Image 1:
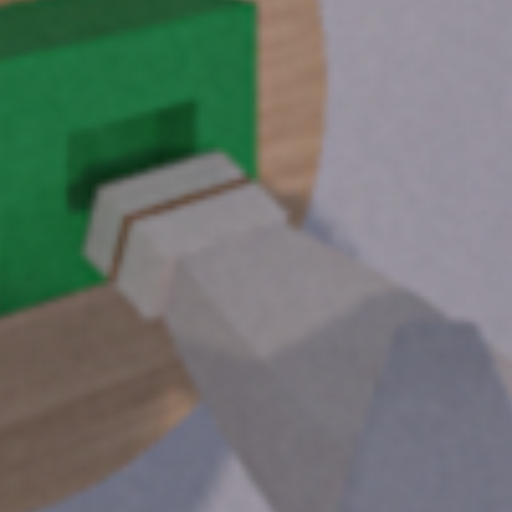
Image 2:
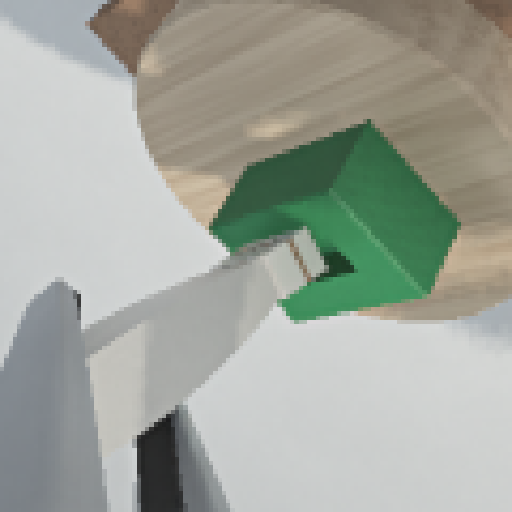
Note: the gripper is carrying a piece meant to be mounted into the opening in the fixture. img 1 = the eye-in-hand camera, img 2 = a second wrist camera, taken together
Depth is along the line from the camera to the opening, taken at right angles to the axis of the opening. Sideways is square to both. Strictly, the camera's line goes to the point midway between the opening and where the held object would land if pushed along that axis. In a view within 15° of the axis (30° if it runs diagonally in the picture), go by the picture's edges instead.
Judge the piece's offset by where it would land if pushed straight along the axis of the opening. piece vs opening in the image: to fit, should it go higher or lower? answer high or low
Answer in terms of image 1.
high
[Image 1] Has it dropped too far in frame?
Yes
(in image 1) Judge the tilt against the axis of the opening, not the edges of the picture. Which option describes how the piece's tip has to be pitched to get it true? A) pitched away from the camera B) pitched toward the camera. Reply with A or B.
A
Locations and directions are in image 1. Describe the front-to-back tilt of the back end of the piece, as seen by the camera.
Leaning away from the camera
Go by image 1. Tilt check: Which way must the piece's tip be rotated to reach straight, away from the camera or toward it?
The tip must be rotated 12° away from the camera.
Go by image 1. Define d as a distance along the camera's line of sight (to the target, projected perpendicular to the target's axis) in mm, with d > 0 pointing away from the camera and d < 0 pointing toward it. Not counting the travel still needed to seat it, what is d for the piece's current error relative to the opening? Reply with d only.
2.0
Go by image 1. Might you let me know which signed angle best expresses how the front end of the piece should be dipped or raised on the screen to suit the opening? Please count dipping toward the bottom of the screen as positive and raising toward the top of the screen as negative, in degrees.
+17°
